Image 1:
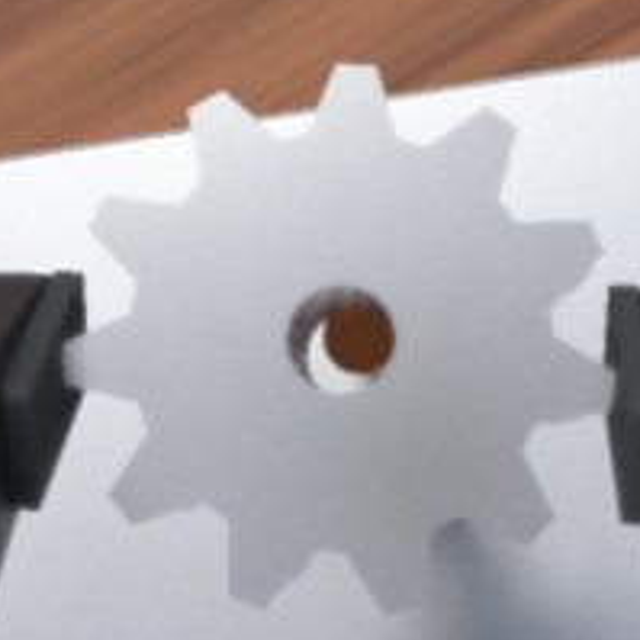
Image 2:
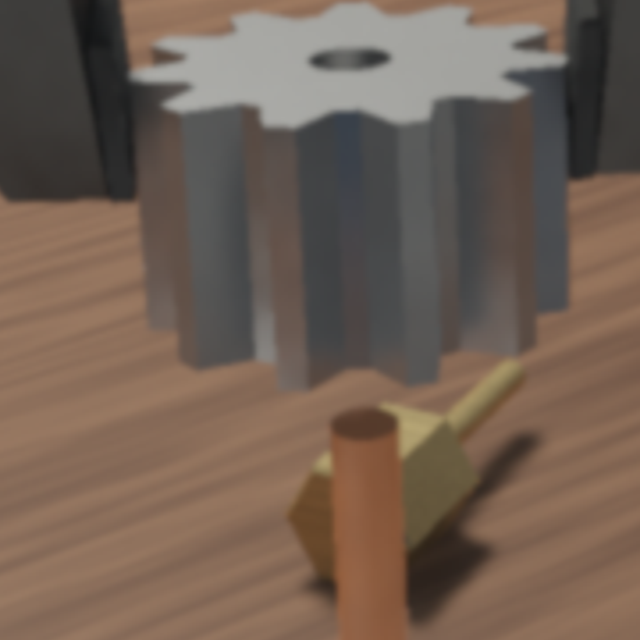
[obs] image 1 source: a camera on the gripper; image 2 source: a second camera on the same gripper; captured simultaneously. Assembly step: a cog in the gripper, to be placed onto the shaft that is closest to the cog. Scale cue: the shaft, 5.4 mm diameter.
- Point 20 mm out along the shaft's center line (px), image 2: [354, 185]
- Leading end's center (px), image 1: [354, 356]
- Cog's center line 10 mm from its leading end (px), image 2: [354, 177]
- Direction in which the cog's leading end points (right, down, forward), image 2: [0.02, 0.96, 0.28]
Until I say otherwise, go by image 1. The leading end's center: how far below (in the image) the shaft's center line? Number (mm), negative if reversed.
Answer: +1.5
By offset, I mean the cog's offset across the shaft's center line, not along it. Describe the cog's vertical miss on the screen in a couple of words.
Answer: Too far down
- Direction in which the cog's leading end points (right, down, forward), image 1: [-0.01, 0.07, 1.00]
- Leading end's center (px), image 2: [360, 302]
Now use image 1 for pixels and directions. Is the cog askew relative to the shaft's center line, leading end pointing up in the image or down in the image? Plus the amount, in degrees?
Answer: 3° down
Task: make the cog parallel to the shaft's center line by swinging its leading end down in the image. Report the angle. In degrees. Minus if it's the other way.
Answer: -3
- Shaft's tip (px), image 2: [364, 423]
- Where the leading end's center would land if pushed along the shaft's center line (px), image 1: [360, 357]
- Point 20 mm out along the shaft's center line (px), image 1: [348, 332]
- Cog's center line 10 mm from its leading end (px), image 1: [347, 348]
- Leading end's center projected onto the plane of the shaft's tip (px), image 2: [365, 432]
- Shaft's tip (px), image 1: [359, 337]
